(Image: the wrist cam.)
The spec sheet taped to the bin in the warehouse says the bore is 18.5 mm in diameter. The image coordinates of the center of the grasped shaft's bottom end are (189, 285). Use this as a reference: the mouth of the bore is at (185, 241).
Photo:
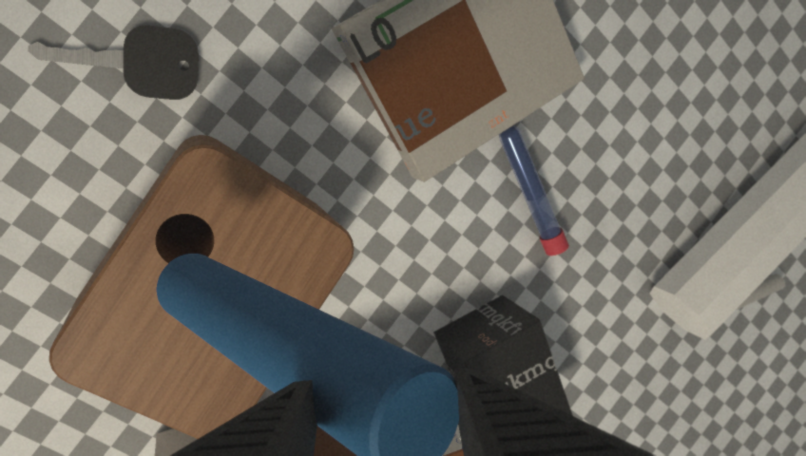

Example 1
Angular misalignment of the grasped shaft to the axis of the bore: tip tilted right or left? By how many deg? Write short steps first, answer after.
Tip at (189, 285)
50 mm back along its center line: (274, 336)
If it were straight, that would be at (189, 358)
The difference has a component of 86.1 px right
At about 5.06 px/mm, that's 86.1 / 5.06 = 17.0 mm
Its back end leans asin(17.0 / 50) = 20° that way, so its tip points left
Final answer: Left, 20°
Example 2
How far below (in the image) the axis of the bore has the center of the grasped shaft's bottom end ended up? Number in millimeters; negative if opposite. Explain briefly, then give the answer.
Tip at (189, 285), bore at (185, 241)
Gap along the axis ≈ 39.9 mm
Pushed straight in, it lands at (189, 250)
Its miss has a component of 9.8 px toward the bottom of the picture
Scale that way ≈ 2.92 px/mm
Offset = 9.8 / 2.92 = 3.4 mm
Final answer: 3.4
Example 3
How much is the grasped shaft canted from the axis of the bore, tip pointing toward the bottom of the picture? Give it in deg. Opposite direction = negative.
2
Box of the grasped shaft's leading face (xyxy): [159, 256, 218, 314]
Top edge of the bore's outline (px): (183, 213)
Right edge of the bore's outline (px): (214, 238)
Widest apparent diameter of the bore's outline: 59 px
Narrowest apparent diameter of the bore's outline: 54 px
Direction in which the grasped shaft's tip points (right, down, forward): [-0.62, -0.14, 0.77]
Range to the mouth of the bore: 21.8 cm
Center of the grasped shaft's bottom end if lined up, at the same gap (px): (184, 274)
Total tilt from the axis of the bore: 20°
